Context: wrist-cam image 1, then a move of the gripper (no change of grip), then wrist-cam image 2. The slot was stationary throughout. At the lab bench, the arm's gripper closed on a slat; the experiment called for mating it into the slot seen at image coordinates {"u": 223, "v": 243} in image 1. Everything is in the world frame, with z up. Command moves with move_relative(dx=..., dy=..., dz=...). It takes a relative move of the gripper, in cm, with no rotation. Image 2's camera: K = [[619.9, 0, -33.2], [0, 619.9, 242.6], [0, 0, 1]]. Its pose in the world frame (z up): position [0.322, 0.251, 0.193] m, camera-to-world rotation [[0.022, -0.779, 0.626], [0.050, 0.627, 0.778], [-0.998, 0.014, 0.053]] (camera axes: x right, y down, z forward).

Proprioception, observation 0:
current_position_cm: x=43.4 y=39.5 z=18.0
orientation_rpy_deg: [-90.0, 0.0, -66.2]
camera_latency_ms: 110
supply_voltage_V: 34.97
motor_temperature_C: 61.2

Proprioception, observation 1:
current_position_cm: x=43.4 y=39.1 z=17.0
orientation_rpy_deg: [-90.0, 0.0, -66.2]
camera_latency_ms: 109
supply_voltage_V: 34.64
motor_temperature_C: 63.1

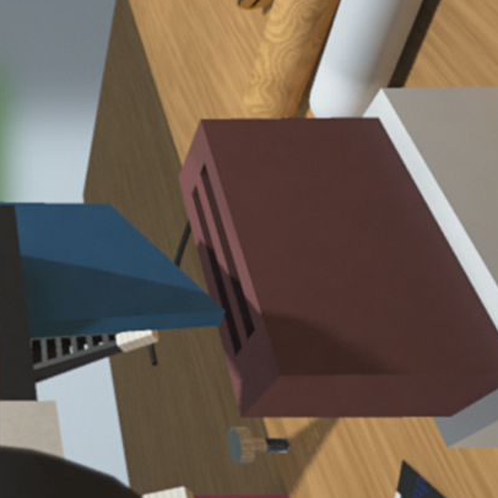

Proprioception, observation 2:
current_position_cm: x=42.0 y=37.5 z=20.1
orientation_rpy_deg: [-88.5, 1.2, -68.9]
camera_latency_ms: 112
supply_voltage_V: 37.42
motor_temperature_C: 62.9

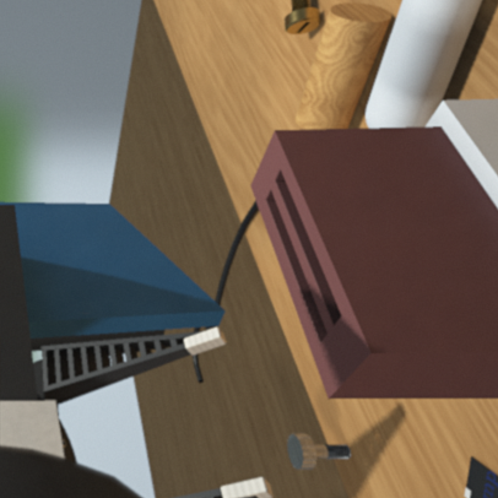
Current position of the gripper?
x=42.0 y=37.5 z=20.1
